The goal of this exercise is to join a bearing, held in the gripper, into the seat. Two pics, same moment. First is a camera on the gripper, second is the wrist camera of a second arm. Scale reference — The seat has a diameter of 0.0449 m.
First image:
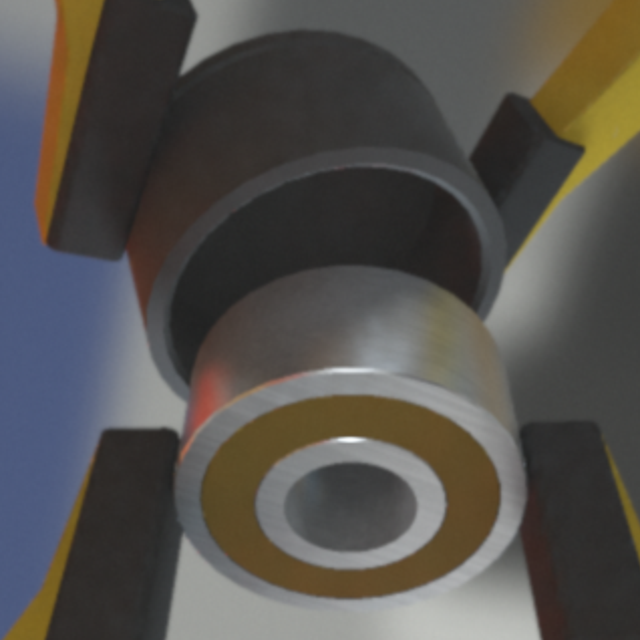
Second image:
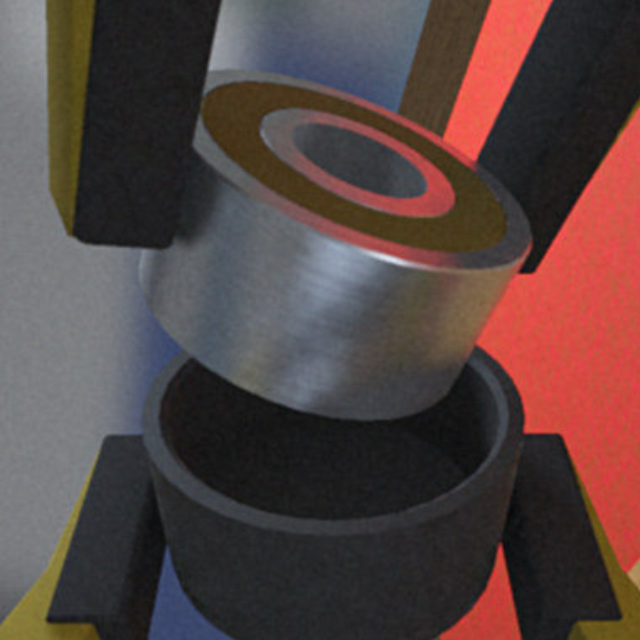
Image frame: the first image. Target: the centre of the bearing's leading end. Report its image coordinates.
(349, 403)

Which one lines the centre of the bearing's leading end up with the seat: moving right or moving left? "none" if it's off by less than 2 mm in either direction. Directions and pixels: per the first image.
Right

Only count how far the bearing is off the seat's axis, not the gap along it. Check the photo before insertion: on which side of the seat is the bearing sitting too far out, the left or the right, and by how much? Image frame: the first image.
The left, 2.5 mm

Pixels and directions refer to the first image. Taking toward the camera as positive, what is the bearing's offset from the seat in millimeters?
-8.0 mm

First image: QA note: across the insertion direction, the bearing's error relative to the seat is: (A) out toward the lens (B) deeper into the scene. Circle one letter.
B

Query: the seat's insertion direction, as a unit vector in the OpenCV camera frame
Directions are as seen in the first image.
[-0.29, -0.82, 0.50]

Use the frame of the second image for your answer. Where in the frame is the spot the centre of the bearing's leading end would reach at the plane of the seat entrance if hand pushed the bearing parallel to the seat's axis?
(309, 367)

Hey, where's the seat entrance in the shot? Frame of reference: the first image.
(332, 312)

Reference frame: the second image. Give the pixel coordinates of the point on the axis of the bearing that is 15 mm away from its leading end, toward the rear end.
(345, 202)

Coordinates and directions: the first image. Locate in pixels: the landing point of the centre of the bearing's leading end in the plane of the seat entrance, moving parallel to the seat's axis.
(330, 353)

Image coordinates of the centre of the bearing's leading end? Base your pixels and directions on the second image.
(307, 306)

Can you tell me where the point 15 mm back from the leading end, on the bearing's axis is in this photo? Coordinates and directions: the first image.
(350, 479)

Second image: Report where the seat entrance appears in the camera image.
(333, 398)

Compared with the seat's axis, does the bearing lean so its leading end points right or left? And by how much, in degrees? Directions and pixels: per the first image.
13° right

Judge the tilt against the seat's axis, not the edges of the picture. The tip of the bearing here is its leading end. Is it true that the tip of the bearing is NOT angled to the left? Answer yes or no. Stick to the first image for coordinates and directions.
yes

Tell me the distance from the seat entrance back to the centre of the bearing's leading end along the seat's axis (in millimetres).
9.7

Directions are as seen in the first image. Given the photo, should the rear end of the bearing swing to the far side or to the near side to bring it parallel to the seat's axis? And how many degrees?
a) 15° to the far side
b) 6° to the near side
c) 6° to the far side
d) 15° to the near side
a

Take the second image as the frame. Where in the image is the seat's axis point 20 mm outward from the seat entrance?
(332, 258)

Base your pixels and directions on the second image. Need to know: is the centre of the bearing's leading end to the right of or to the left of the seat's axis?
Left

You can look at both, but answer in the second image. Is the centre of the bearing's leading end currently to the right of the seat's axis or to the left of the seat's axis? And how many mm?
3.3 mm left
